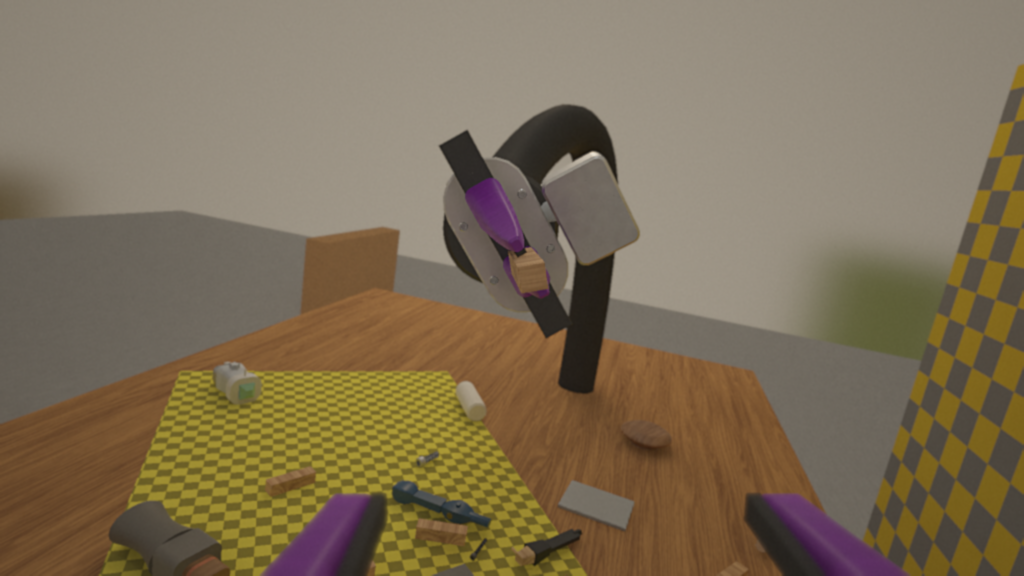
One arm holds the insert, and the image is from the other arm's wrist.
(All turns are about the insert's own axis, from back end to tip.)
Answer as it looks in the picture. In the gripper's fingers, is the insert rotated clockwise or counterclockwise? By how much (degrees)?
19.7 deg clockwise
